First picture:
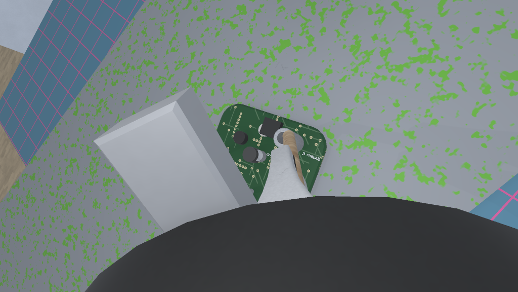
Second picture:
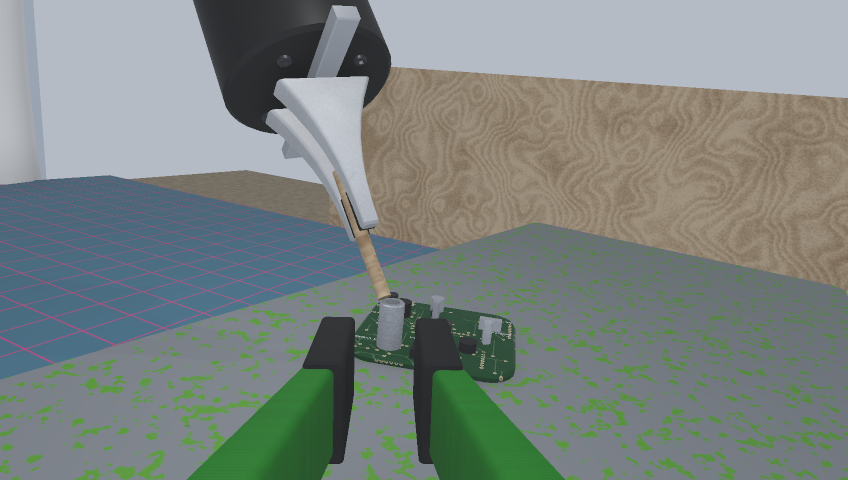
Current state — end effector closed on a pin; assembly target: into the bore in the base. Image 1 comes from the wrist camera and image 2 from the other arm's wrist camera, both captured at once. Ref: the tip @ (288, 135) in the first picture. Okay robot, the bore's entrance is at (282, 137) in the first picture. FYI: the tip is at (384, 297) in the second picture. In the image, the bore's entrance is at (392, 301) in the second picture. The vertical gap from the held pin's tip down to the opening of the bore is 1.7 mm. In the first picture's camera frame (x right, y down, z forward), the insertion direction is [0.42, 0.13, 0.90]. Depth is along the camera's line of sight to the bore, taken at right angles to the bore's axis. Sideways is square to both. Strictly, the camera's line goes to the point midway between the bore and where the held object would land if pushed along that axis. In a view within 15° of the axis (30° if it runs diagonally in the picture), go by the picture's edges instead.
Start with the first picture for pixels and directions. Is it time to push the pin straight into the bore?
Not yet. Swing the pin's rear end 19° up in the image and 35° away from the camera, pivoting on its tip. Shift the pin 2 mm down in the image and 3 mm away from the camera. Then slide it straight in.
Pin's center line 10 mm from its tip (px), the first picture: (290, 145)
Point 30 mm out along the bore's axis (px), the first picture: (252, 123)
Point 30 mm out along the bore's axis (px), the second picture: (400, 219)
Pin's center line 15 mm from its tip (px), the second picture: (370, 258)
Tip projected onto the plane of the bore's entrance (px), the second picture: (384, 302)
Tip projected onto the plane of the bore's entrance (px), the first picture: (289, 136)
